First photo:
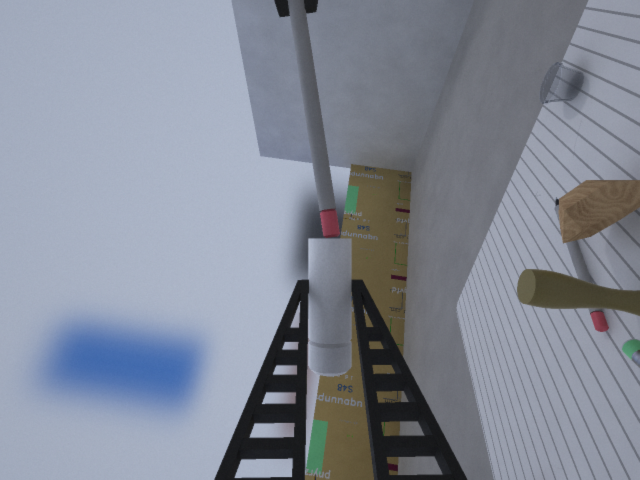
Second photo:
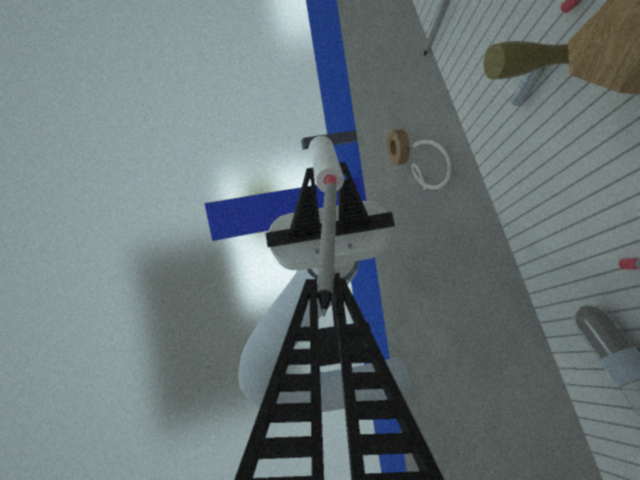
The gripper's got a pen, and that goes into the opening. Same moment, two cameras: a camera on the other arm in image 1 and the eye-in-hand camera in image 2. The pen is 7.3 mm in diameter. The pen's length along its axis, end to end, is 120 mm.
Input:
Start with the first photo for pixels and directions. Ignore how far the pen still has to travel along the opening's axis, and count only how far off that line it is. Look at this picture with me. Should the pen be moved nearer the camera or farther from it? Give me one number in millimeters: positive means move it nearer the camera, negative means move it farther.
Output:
+1.3 mm
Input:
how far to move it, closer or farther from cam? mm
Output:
closer, 1.3 mm
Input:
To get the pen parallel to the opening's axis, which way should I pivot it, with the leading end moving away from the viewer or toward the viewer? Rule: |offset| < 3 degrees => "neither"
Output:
neither
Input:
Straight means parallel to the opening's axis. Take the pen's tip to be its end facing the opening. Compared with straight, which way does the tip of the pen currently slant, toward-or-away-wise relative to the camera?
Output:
Toward the camera
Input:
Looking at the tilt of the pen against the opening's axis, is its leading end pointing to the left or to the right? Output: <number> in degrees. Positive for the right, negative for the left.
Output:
9
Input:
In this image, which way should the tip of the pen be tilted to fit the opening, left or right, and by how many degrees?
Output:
Left, 9 degrees
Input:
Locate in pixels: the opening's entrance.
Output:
(330, 238)
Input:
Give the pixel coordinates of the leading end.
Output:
(332, 237)
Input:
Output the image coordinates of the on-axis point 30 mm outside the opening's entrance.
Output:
(330, 168)
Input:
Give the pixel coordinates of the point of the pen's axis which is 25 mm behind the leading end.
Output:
(323, 180)
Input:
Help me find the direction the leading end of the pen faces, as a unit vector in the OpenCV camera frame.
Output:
[0.15, 0.99, -0.02]
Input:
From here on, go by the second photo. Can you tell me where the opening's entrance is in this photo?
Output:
(330, 180)
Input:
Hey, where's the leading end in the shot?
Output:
(331, 179)
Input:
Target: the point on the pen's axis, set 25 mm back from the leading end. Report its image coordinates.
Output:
(330, 197)
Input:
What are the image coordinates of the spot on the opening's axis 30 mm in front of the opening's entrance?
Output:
(336, 204)
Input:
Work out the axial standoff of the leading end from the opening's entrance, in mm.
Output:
0.6
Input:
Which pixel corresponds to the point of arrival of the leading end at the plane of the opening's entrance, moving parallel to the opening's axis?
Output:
(331, 178)
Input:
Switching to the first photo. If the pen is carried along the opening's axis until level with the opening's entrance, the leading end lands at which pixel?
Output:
(332, 238)
